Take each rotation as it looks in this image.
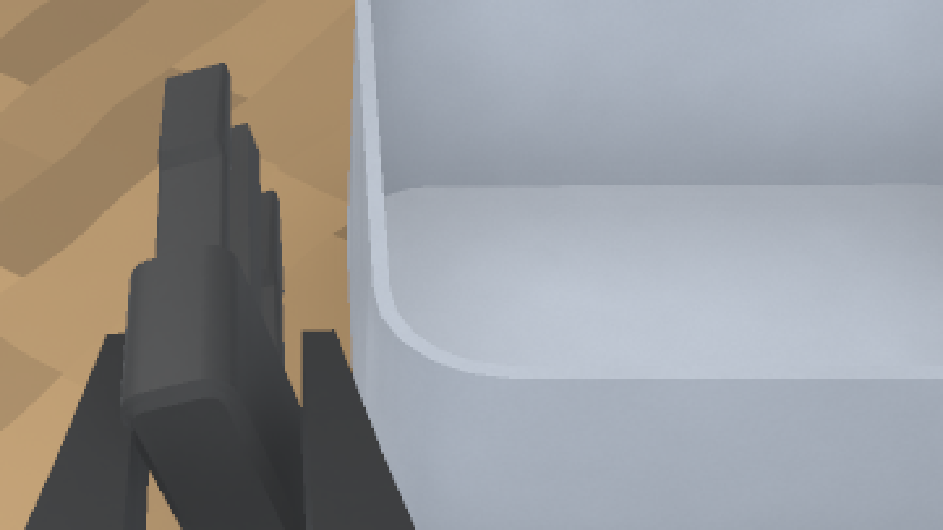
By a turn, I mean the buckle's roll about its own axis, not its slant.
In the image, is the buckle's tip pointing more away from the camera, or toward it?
Away
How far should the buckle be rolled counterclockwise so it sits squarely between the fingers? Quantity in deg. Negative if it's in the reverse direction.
-17
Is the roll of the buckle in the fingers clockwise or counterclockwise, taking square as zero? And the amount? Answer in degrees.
17 deg counterclockwise
